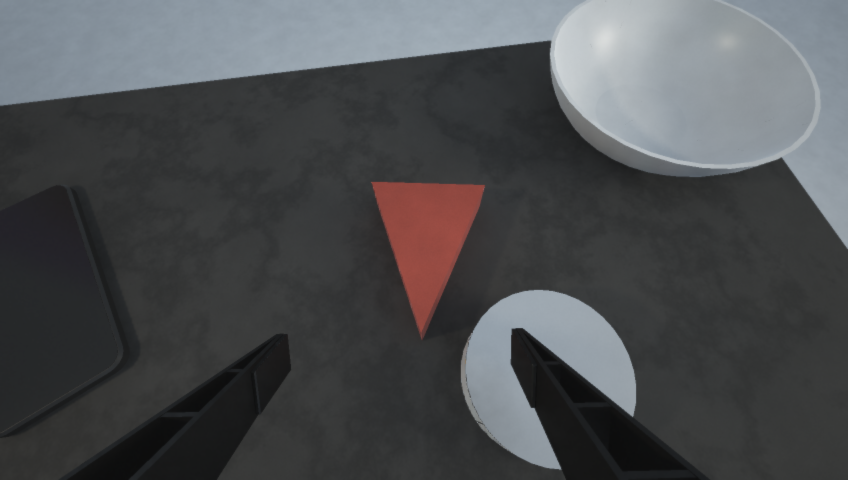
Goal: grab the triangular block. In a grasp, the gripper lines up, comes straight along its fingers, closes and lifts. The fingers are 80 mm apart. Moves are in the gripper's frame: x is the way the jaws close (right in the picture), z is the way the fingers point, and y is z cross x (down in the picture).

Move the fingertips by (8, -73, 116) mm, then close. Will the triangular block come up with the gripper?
No
